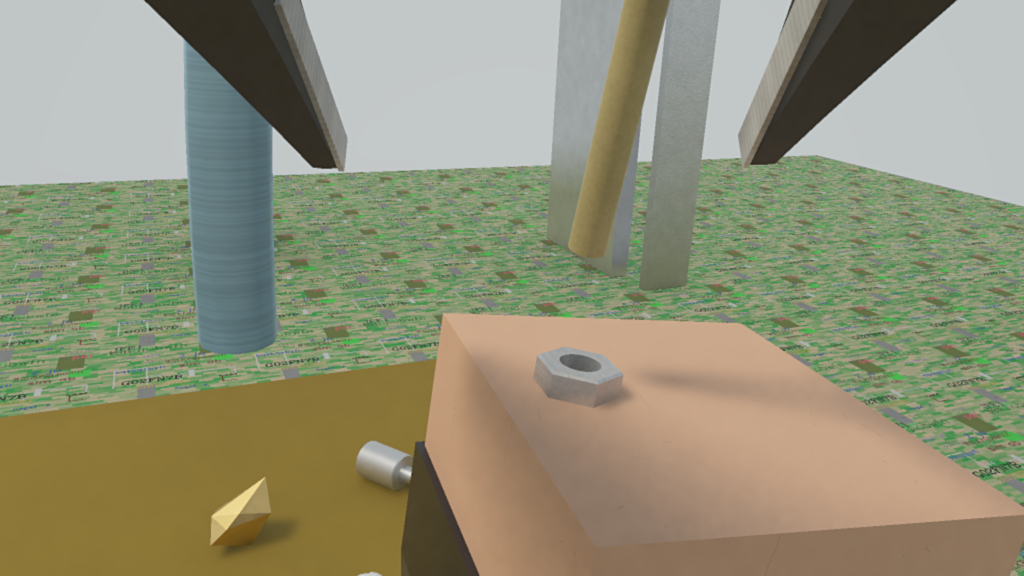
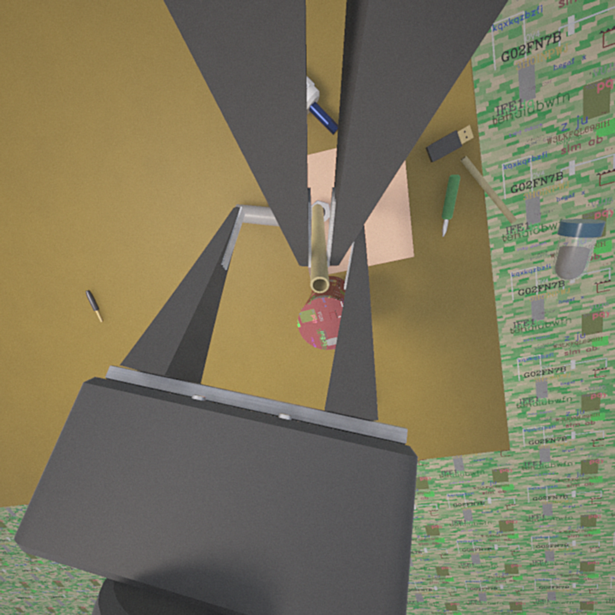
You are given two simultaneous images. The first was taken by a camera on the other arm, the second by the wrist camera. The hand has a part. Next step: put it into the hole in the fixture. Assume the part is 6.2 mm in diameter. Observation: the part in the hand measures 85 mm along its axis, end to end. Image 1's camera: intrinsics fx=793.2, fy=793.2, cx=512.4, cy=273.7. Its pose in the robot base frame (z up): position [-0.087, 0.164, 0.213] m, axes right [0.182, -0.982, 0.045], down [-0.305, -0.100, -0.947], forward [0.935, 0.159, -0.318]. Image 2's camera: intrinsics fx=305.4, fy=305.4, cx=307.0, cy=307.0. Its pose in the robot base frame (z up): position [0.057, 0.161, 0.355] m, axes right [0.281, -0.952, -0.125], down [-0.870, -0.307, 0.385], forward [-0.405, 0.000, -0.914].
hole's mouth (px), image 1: (580, 362)
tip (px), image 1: (586, 248)
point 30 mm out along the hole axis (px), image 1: (614, 185)
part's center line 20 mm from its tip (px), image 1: (615, 132)
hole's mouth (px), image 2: (319, 212)
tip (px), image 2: (317, 209)
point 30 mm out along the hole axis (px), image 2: (321, 216)
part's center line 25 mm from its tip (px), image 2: (318, 224)
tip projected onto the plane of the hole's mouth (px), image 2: (317, 207)
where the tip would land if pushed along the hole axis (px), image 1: (566, 354)
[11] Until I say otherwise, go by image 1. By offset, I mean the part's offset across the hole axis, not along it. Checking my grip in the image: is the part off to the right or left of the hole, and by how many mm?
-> Left, 2.5 mm
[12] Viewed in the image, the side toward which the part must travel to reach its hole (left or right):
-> Right
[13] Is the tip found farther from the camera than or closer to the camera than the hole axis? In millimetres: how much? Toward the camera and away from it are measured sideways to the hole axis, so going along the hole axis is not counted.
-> 2.4 mm farther
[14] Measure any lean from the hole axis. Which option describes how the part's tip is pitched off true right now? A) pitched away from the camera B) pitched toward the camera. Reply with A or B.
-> A
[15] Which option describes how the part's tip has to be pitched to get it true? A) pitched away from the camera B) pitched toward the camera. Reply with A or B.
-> B
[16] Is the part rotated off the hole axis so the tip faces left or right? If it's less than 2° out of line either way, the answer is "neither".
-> left
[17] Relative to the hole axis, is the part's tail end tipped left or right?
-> right
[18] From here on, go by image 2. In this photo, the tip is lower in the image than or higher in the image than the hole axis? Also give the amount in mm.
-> 2.9 mm higher
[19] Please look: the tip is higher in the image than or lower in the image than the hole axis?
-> higher
